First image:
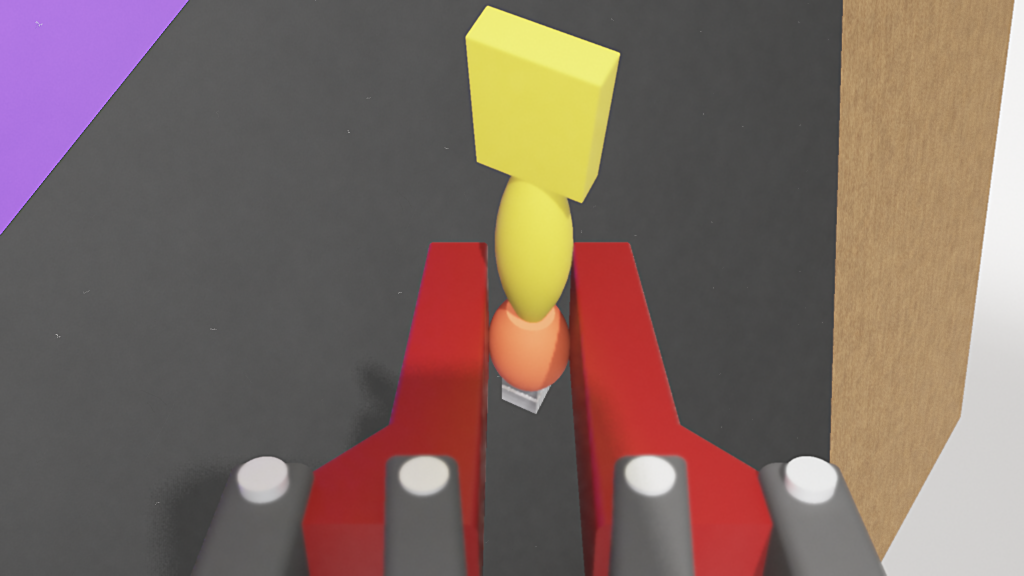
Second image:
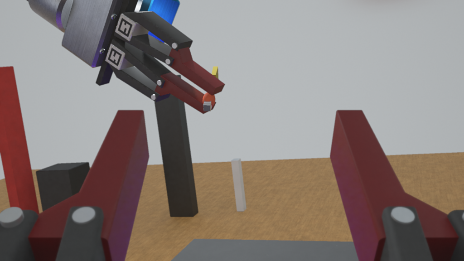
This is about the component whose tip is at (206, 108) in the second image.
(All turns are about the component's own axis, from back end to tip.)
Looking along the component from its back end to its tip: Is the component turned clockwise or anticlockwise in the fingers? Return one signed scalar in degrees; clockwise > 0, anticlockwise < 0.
26
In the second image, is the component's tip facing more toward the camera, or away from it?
Toward
